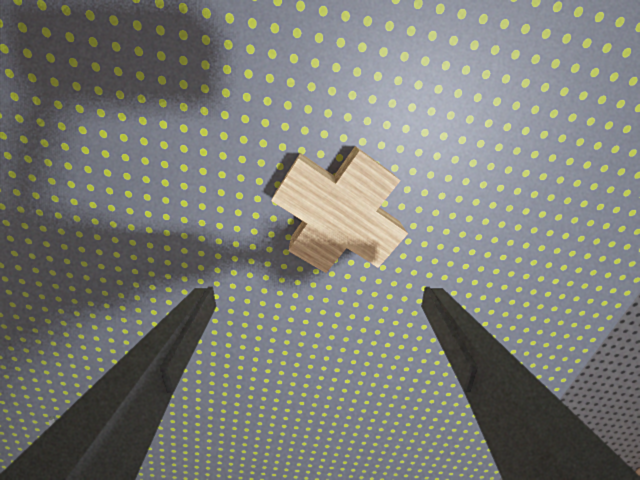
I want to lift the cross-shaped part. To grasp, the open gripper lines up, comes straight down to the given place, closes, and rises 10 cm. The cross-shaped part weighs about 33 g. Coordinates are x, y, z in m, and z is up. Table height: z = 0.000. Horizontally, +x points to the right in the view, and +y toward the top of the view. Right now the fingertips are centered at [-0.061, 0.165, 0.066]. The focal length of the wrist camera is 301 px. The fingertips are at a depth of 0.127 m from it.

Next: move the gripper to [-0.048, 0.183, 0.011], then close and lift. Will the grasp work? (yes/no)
yes

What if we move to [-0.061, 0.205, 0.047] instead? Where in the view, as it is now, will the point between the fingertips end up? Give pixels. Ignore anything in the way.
[318, 189]

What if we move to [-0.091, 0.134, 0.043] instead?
[262, 318]
